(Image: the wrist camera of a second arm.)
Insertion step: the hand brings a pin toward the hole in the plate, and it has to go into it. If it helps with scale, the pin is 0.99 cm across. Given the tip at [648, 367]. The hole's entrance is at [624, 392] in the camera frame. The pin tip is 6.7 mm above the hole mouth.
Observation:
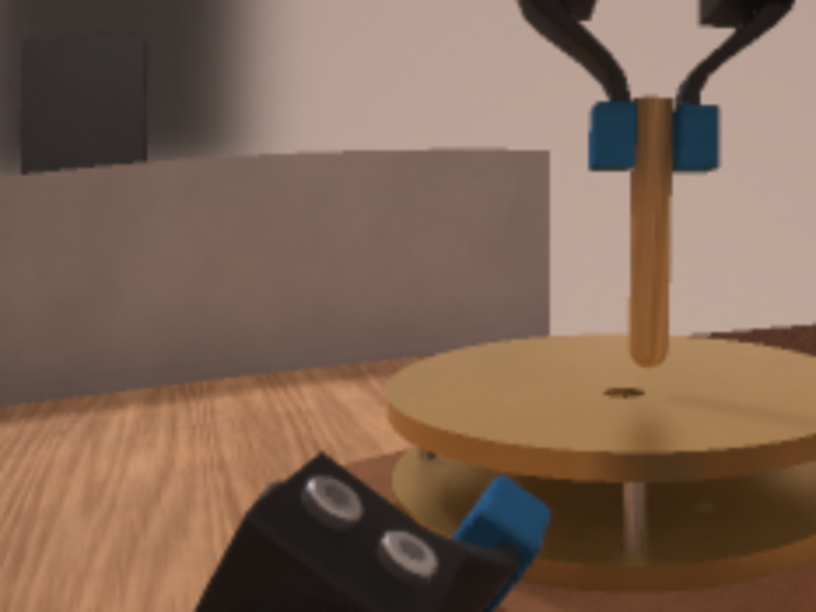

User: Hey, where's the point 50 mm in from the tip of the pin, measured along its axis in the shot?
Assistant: [651, 167]
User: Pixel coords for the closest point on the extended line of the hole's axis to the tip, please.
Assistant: [624, 367]
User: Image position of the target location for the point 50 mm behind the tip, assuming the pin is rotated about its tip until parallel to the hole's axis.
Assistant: [652, 167]
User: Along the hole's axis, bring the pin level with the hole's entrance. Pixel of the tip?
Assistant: [647, 392]
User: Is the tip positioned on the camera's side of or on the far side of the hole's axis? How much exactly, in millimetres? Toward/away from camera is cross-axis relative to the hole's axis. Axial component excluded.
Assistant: Can't tell exactly from this view: somewhere between 6.0 mm to the camera's side and 10.0 mm to the far side. I'd look again from closer, or from another side.
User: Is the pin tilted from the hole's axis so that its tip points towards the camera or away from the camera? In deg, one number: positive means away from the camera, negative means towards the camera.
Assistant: 0
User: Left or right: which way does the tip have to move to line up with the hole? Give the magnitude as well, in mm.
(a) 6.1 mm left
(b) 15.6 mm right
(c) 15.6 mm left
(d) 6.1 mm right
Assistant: a
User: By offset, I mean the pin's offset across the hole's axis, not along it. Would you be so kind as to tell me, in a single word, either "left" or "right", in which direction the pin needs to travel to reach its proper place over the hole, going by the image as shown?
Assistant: left
